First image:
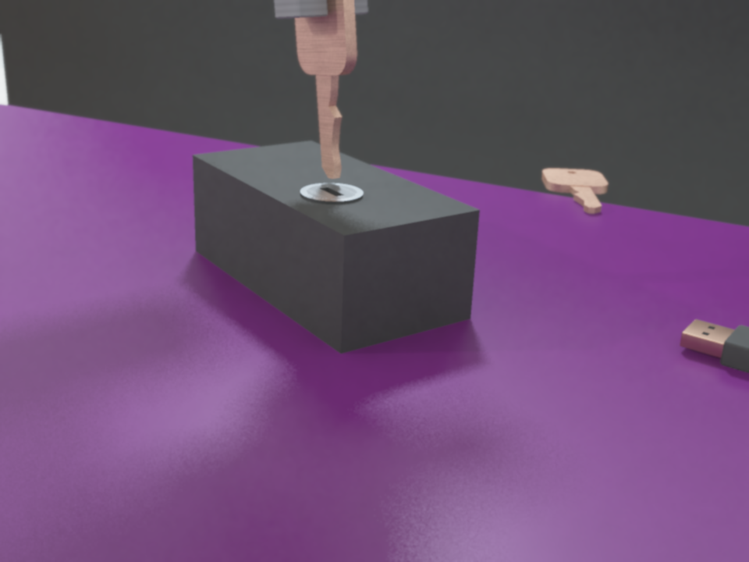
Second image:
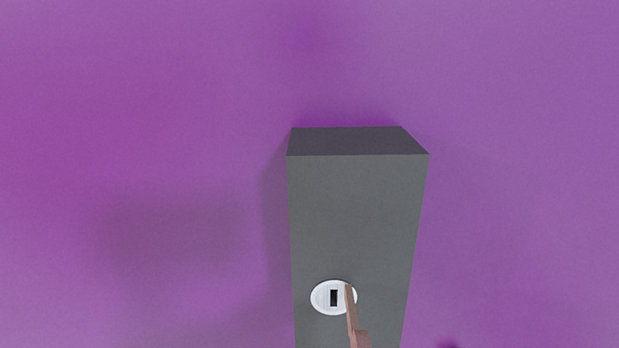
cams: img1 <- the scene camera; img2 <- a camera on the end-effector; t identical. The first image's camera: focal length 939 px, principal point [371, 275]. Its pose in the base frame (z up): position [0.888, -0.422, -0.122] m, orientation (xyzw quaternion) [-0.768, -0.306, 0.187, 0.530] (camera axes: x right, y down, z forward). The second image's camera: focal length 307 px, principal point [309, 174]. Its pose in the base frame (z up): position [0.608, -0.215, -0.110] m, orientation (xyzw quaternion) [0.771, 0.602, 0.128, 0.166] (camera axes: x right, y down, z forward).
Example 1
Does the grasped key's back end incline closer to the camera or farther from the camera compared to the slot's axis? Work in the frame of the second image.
closer
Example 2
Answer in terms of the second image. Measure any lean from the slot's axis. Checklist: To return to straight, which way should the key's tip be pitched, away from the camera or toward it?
The tip should be pitched 8° toward the camera.
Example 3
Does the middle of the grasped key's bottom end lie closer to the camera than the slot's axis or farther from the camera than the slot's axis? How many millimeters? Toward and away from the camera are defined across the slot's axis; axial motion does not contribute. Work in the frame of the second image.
closer, 6.0 mm
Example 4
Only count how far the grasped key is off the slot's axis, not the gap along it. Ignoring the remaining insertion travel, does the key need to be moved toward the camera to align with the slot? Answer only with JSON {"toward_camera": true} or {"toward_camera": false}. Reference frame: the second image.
{"toward_camera": false}
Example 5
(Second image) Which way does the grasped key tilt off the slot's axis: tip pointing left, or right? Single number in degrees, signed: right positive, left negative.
0
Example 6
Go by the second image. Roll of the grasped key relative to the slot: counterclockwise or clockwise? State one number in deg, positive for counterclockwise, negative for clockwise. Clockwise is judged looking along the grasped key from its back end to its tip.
0
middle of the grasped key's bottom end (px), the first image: [334, 177]
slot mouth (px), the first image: [331, 191]
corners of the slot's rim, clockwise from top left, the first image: [319, 188], [327, 187], [344, 195], [336, 196]
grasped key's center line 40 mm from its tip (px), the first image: [325, 41]
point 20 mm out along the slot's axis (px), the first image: [333, 124]
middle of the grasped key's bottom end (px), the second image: [347, 289]
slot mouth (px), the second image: [333, 298]
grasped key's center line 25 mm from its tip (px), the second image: [355, 341]
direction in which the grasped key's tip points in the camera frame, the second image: [0.02, -0.28, 0.96]
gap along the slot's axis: 2.0 mm
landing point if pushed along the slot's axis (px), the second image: [346, 285]
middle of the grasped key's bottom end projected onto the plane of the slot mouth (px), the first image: [333, 184]
